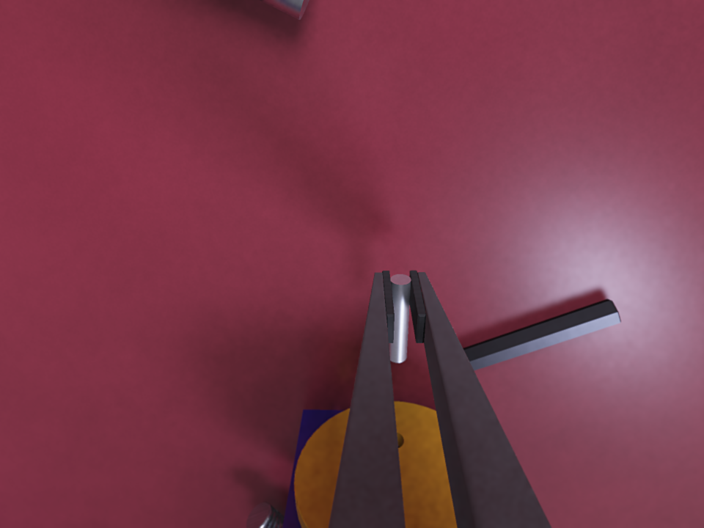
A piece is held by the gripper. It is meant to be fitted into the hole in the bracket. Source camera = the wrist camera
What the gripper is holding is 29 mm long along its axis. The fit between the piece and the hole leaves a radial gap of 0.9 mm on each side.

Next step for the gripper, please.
It's lined up and straight, so guide it straight in.
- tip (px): (397, 356)
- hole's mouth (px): (393, 440)
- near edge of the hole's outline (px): (392, 449)
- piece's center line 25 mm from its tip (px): (400, 290)
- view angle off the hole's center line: 41°
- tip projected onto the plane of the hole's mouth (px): (393, 441)
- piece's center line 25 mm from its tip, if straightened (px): (400, 290)
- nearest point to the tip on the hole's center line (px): (397, 355)
